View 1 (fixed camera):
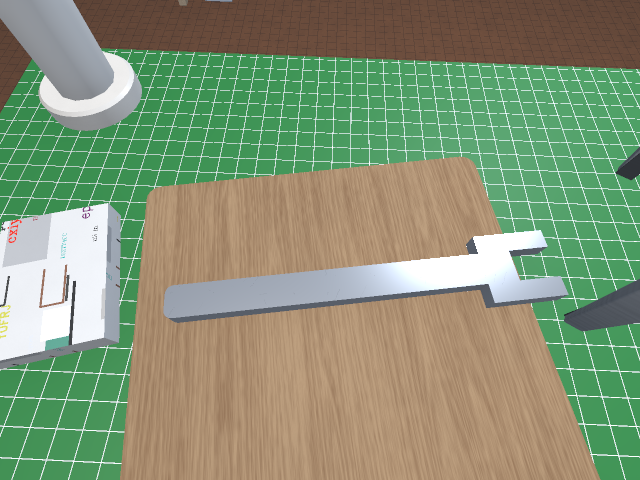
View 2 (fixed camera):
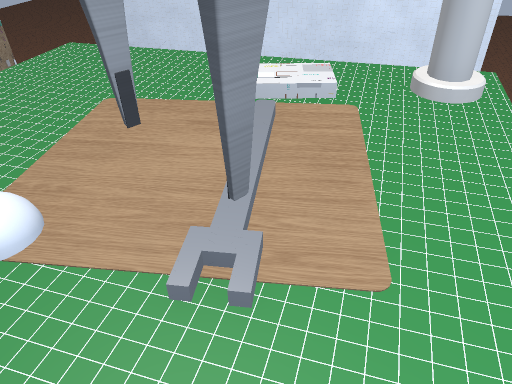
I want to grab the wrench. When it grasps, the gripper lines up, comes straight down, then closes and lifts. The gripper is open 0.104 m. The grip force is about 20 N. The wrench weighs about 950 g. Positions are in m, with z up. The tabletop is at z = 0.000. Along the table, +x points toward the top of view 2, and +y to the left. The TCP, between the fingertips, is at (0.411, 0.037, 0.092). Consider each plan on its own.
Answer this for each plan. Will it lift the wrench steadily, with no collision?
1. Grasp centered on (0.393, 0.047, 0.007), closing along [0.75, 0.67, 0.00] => No.
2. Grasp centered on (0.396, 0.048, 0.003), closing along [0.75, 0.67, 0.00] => No.
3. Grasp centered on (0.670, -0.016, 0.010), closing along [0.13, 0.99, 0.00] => No.
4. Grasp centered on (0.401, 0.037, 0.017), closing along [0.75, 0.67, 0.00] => No.
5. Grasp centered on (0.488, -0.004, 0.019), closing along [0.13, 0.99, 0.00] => No.
